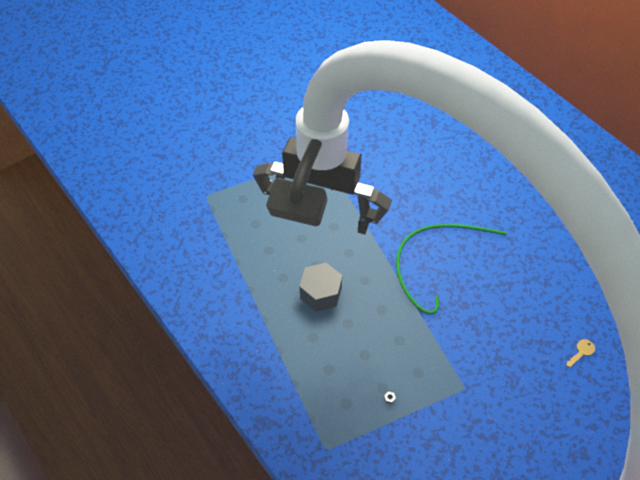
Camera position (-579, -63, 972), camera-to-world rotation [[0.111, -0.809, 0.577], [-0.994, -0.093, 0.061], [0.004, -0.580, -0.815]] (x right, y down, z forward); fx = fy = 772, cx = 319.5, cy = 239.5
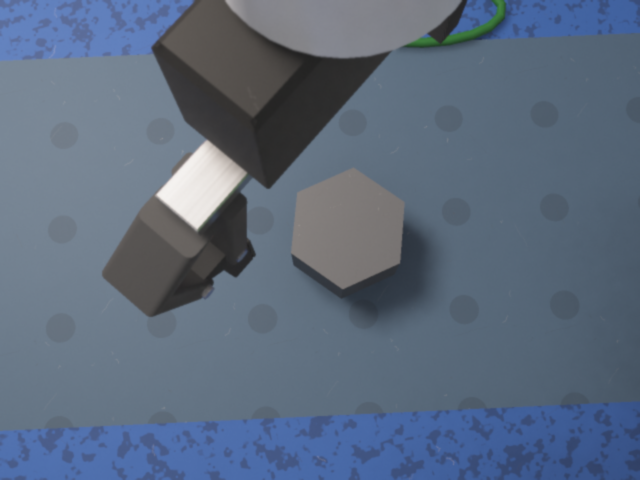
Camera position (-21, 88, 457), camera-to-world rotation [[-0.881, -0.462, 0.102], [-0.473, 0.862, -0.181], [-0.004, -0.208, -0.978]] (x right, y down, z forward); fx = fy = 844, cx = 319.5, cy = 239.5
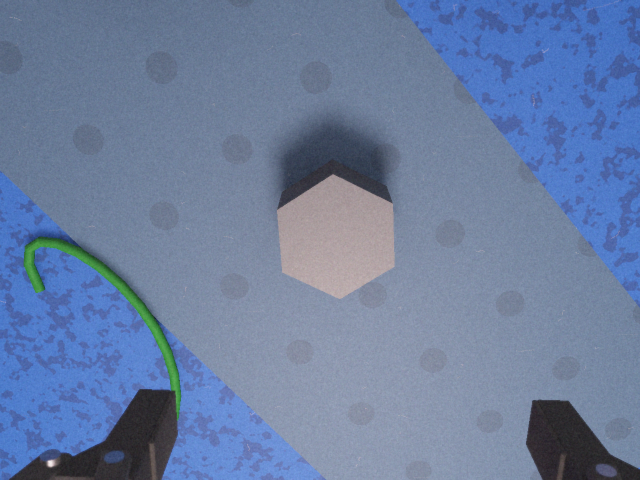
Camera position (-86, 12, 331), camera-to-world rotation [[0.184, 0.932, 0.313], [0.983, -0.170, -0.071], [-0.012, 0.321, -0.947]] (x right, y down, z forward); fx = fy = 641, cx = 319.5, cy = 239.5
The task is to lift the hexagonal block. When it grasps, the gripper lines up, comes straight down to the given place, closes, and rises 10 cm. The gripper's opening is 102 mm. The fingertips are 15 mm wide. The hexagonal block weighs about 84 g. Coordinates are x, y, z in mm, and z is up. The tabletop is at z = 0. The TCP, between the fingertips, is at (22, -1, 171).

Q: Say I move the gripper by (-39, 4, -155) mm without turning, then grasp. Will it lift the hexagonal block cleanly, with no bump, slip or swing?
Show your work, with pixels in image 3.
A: Open fingertips: (234, 166) and (438, 171)
Their height above the table: 17 mm
Way in: clear.
The fingers overlap it by 18 mm from their tips.
They meet a corner or a slope.
That's too steep for friction to hold.
Answer: No
